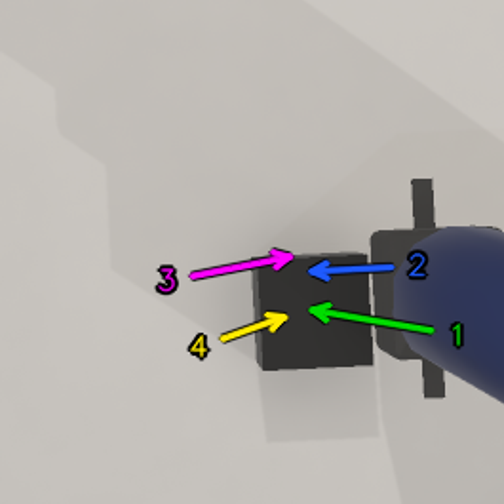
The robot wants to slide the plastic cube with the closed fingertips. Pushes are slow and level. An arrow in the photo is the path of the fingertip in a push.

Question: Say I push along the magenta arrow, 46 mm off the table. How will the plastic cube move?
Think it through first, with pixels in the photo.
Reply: The push goes from (192, 276) to (289, 257).
In the photo, it goes mostly right.
The center of mass is at (310, 309).
The push's line passes above the center of mass.
Pushing right, above the center of mass, turns it clockwise.
Answer: It slides, and turns clockwise by about 25° (seen from above).
